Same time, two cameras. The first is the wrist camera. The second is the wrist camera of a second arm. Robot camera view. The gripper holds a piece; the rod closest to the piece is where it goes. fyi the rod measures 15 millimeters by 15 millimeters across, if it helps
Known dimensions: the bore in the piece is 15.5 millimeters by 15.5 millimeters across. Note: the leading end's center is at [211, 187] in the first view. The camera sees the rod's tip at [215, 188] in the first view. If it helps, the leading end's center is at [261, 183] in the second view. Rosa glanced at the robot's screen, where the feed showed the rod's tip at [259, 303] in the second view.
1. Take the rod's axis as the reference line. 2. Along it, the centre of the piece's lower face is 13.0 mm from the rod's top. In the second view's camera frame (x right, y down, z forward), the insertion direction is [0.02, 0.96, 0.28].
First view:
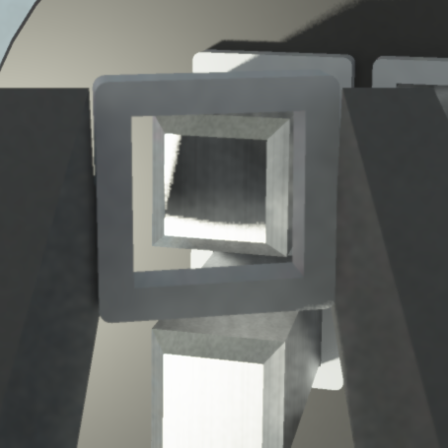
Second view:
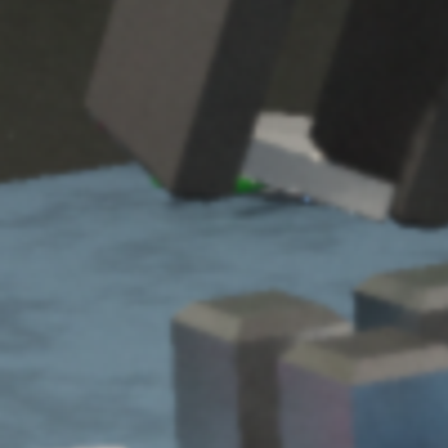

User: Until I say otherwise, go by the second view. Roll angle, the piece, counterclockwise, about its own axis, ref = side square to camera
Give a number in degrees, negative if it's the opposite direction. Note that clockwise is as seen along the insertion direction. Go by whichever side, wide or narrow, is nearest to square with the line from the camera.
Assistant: 32
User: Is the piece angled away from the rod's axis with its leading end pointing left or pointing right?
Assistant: left
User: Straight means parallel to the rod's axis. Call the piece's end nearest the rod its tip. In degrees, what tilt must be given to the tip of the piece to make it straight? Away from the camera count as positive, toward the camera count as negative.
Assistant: +11°
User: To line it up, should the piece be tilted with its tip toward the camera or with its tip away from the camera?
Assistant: Tilt it 11° with its tip away from the camera.
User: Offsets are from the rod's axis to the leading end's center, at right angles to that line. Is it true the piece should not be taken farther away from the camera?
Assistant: Yes
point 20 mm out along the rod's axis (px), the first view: [162, 239]
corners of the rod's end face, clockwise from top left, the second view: [193, 301], [276, 288], [326, 305], [241, 318]
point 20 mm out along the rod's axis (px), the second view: [252, 128]
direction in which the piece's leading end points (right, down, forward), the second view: [-0.32, 0.95, 0.07]
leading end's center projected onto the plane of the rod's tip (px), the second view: [265, 295]
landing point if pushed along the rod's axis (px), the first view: [240, 159]
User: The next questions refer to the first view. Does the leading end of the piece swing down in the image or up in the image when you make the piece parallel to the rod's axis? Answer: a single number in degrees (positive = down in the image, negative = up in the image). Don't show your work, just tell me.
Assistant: 1
